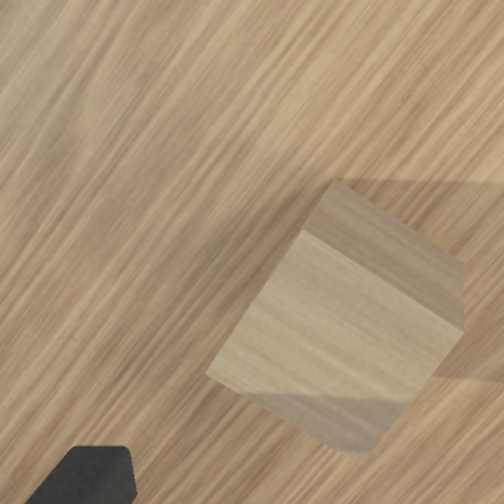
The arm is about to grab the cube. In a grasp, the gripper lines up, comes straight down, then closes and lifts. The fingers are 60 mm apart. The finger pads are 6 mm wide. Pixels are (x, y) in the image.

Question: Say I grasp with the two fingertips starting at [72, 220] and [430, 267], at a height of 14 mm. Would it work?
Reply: No.
